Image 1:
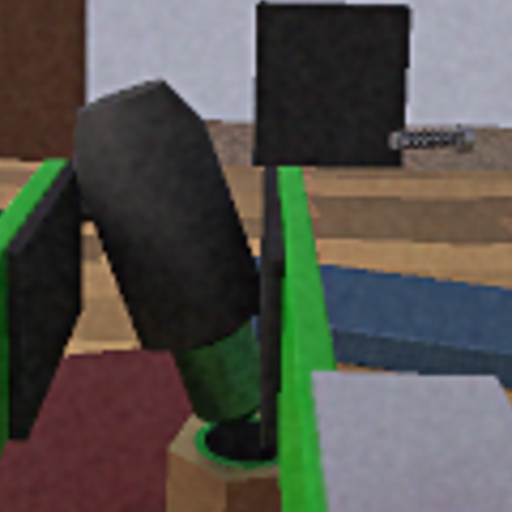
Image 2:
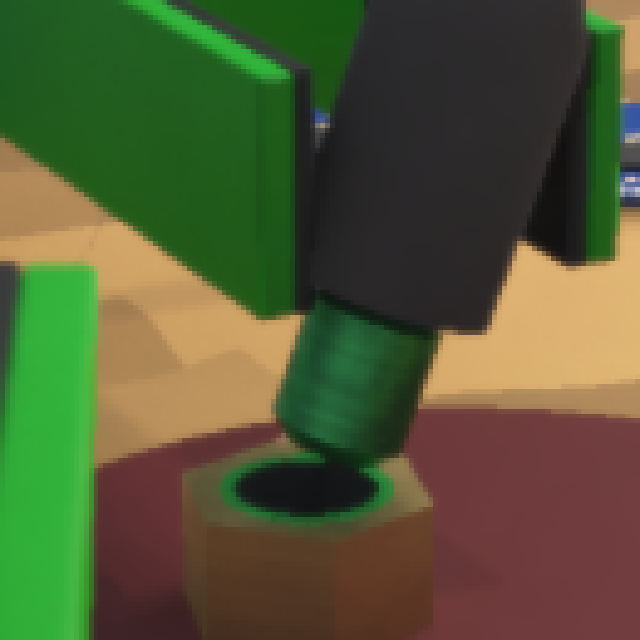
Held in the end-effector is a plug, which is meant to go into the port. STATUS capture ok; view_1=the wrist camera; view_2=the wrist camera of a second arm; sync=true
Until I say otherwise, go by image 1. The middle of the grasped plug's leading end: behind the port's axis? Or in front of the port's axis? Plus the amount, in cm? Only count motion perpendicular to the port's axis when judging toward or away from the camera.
0.1 cm behind

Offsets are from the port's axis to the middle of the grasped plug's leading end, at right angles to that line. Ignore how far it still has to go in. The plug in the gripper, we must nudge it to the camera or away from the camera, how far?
To the camera, 1 mm.

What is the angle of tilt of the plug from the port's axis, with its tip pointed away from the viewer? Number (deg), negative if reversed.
-0.7

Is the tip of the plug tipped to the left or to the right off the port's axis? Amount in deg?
20.8° right

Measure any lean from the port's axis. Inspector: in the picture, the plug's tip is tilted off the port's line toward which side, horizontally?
Right
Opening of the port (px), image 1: (248, 440)
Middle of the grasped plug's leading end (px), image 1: (238, 410)
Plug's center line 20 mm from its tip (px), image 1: (188, 278)
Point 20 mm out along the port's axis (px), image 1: (252, 301)
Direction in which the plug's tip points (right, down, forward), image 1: [0.33, 0.93, 0.18]
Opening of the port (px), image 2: (306, 488)
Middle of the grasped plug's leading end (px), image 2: (330, 449)
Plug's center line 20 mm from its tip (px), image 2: (407, 226)
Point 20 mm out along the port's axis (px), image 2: (305, 264)
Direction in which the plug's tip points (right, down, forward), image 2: [-0.31, 0.94, 0.15]
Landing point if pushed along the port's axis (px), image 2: (330, 490)
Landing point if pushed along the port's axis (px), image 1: (237, 435)

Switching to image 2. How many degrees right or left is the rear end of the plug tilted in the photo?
18.8° right.

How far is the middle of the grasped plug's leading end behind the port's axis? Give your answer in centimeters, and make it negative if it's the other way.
-0.1
